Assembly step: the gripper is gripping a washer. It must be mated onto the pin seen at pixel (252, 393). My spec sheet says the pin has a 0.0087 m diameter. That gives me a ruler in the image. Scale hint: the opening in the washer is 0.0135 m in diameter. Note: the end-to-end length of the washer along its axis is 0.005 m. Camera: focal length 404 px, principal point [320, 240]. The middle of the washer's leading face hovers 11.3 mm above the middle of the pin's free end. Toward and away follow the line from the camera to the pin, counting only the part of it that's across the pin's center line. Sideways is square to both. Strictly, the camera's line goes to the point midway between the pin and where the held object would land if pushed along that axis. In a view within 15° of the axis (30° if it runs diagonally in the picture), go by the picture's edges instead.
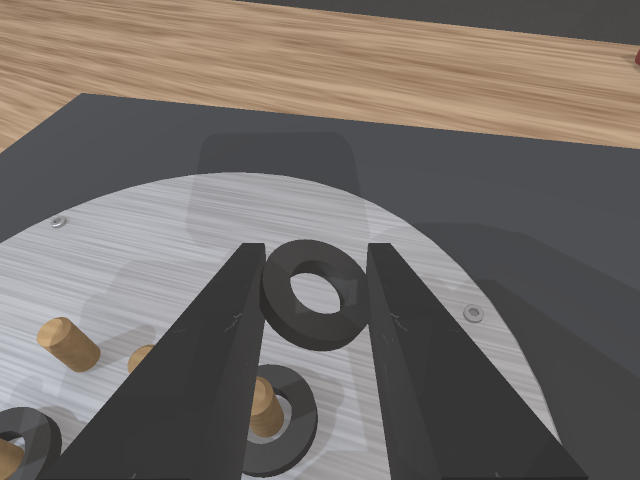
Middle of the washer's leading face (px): [312, 298]
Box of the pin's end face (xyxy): [238, 379, 265, 406]
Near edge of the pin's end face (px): [255, 405]
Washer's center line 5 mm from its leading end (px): [320, 286]
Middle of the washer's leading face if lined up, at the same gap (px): [239, 371]
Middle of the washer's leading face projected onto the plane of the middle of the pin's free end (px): [317, 324]
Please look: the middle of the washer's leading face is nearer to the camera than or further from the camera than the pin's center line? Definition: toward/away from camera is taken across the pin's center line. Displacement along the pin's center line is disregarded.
Further
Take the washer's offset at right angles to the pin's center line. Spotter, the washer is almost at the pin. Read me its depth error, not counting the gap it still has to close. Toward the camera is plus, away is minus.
-10.3 mm
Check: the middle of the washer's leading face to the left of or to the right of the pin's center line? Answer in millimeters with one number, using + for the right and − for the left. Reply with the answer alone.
19.1
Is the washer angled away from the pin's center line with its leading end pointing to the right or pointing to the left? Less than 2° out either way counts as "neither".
Left
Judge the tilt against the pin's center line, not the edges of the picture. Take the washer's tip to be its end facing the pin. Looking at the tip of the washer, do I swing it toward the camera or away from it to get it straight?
Toward
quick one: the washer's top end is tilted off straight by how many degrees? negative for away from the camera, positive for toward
+10°
